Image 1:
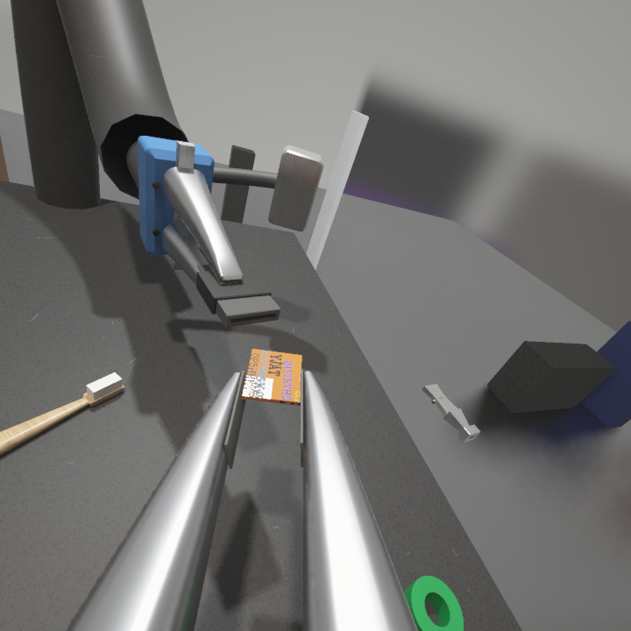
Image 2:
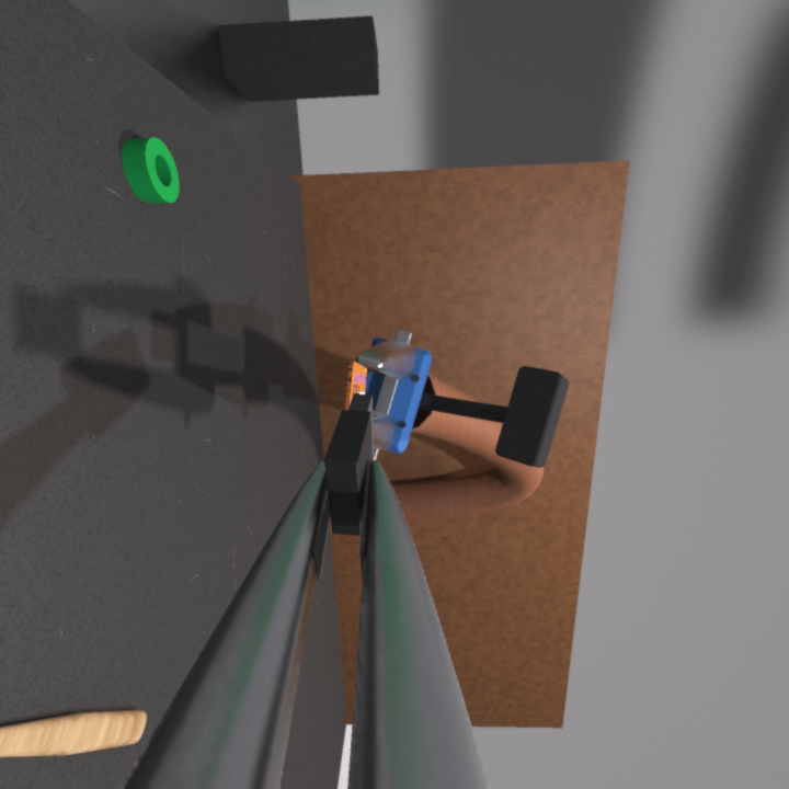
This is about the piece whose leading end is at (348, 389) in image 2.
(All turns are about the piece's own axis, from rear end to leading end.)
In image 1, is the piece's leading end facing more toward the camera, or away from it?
Away
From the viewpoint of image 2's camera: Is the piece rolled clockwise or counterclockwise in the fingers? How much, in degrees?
10° counterclockwise
